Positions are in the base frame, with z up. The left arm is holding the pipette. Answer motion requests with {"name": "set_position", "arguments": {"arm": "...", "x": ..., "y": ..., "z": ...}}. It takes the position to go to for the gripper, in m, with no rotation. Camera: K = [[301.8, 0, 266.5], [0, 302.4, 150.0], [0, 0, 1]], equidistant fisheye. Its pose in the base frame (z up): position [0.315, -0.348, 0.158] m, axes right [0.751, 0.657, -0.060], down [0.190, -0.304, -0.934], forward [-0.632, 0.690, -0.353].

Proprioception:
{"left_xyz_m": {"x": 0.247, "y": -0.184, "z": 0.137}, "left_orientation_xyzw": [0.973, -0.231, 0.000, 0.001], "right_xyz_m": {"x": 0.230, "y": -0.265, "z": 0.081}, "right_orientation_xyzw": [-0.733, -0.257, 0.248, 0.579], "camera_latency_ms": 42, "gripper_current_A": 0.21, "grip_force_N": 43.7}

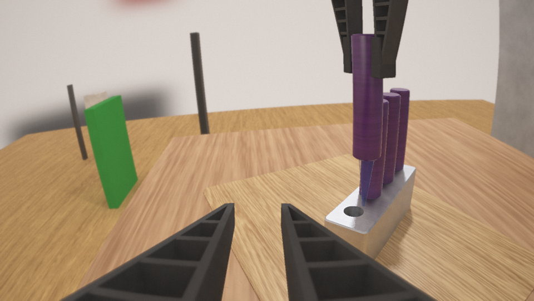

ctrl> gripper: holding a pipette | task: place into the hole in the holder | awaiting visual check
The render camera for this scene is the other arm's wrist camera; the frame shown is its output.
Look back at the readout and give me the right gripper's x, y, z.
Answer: {"x": 0.230, "y": -0.265, "z": 0.081}
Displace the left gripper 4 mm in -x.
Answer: {"name": "set_position", "arguments": {"arm": "left", "x": 0.243, "y": -0.184, "z": 0.137}}
